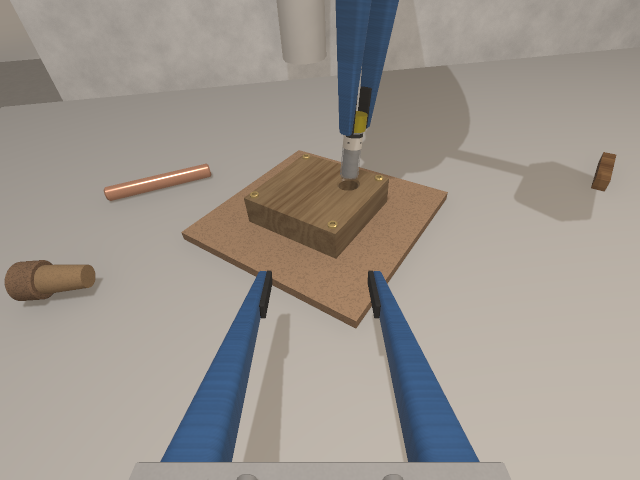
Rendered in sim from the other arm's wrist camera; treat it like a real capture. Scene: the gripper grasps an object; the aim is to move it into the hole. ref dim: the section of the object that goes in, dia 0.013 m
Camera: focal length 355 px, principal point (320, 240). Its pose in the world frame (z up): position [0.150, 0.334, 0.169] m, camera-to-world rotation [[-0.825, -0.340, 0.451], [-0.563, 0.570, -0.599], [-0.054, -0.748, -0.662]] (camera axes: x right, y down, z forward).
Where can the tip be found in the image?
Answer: (349, 176)

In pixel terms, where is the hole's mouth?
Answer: (348, 184)

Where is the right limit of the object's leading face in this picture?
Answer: (357, 177)

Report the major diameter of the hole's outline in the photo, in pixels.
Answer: 20 px

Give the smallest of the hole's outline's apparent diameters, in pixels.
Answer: 11 px

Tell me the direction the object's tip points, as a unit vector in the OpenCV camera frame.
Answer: [-0.05, 0.83, 0.55]

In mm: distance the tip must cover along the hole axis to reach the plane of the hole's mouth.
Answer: 3.5 mm

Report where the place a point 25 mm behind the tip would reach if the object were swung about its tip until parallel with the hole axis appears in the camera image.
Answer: (349, 144)

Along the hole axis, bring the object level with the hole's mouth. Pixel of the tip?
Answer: (349, 180)

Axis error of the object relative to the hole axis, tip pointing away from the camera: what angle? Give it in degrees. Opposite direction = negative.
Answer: -9

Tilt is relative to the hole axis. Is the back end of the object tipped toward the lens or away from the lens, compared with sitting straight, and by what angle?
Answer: Away from the lens, 9°

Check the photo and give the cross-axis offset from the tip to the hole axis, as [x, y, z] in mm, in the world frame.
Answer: [-2.0, 4.3, 0.0]

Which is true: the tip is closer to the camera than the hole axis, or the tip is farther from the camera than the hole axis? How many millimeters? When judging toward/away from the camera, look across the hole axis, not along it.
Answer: Farther, 4.7 mm

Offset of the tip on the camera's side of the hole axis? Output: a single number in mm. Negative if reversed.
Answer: -4.7

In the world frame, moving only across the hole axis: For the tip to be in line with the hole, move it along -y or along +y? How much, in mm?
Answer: +y, 4.3 mm

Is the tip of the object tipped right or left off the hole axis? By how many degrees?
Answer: Left, 6 degrees

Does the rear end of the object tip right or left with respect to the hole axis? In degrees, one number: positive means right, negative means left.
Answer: 6

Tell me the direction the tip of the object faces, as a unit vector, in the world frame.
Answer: [0.01, 0.18, -0.98]
